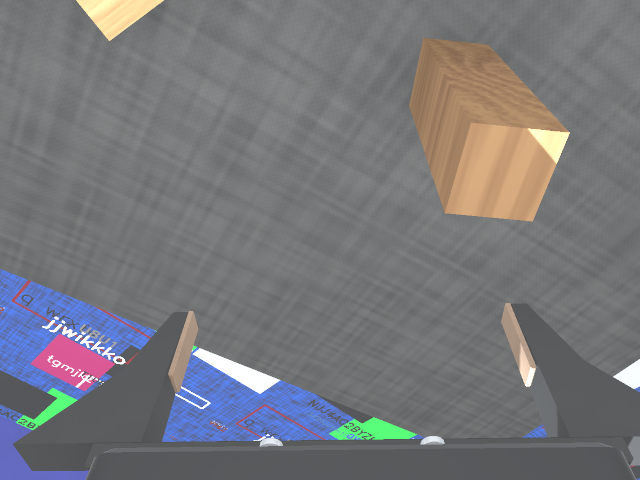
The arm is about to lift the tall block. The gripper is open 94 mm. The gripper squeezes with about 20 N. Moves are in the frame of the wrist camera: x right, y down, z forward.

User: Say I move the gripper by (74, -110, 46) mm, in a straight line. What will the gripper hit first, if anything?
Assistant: The tall block
